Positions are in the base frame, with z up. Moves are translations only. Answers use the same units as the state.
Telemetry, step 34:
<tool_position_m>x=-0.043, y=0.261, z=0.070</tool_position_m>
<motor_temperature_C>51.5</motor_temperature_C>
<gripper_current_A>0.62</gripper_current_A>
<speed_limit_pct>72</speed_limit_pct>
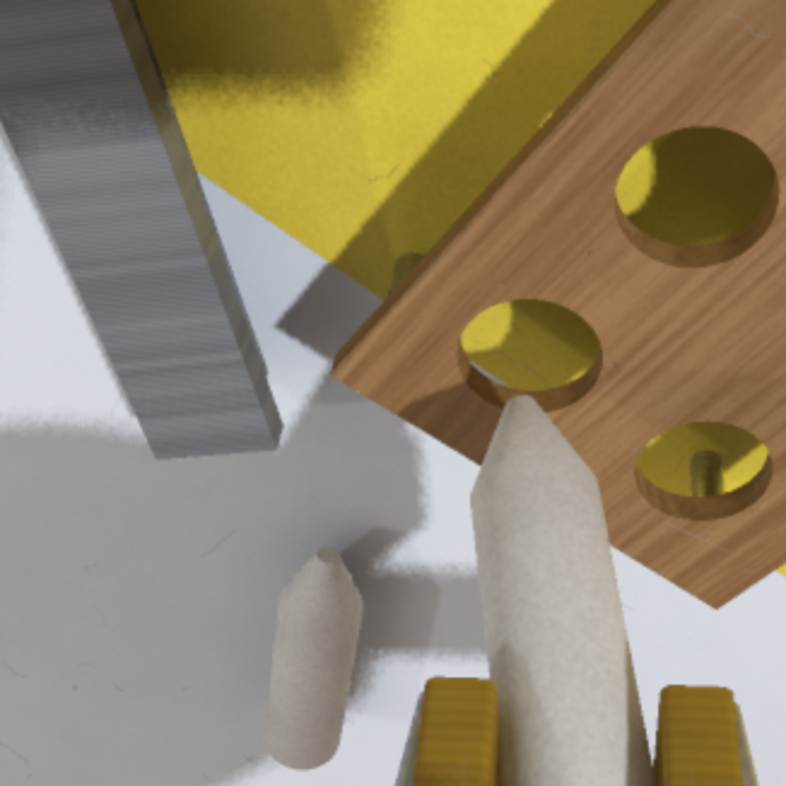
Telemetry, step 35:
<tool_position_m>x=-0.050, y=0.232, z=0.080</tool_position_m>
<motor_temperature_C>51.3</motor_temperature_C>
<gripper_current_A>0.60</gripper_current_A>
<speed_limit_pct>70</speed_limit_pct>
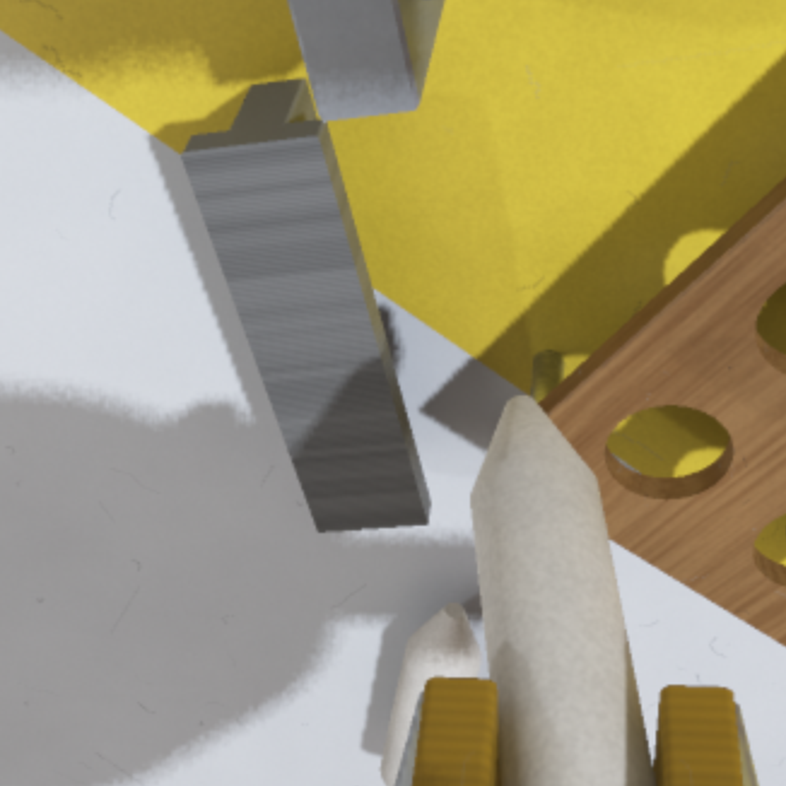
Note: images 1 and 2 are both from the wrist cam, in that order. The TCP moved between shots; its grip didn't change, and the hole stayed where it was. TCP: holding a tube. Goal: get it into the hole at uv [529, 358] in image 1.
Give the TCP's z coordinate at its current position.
0.080 m
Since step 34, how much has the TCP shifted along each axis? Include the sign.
x=-0.007, y=-0.029, z=0.010
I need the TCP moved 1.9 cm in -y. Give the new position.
x=-0.050, y=0.213, z=0.080
